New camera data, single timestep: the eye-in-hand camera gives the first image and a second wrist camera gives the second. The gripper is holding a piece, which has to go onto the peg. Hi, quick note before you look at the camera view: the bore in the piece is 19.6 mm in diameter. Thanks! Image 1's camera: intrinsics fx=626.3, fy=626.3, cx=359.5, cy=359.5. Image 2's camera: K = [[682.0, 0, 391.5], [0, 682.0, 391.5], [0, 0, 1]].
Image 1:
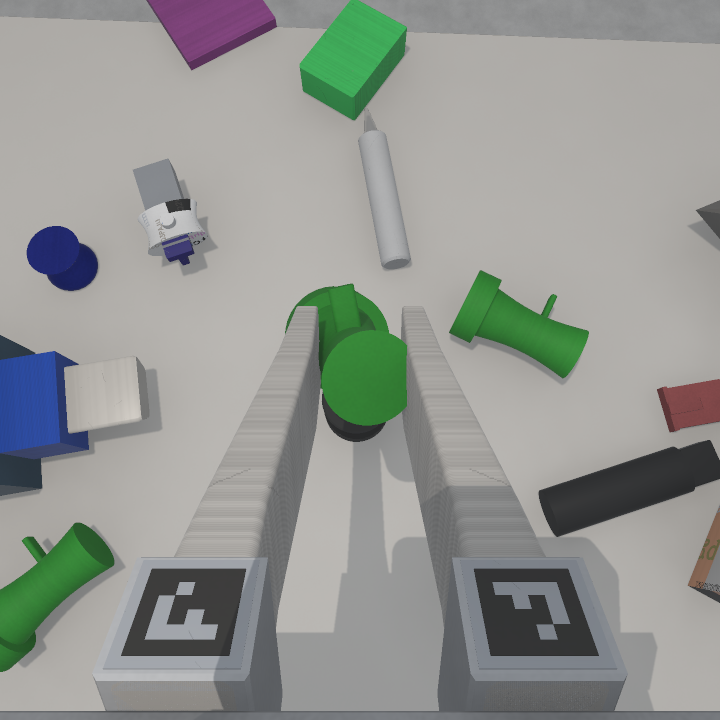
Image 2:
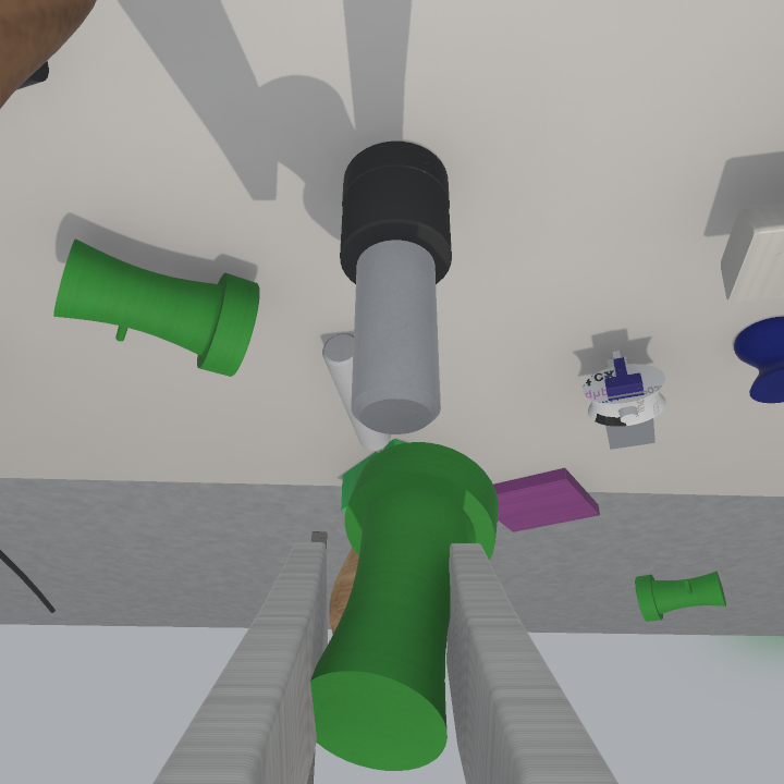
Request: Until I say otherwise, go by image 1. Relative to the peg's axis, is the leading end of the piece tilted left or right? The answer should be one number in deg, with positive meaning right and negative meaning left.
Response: -12
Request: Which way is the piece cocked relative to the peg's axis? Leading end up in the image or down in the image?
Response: up
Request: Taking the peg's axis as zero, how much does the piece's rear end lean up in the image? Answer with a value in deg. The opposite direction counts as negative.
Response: -27
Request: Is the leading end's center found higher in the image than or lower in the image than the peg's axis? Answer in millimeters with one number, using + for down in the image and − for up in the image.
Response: -8.6
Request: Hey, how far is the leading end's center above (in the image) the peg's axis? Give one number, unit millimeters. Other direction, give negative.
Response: 8.6
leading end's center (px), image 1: (333, 335)
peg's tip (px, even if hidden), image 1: (355, 374)
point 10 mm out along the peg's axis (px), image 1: (355, 366)
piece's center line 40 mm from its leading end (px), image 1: (361, 368)
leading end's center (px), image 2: (426, 500)
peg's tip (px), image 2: (395, 417)
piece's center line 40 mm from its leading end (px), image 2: (384, 667)
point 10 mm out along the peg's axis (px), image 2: (395, 462)
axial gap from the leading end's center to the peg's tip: 14.3 mm
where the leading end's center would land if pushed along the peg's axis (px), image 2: (424, 437)
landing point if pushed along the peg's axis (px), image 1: (335, 347)
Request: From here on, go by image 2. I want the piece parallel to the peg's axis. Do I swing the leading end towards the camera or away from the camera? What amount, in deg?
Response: towards, 28 degrees
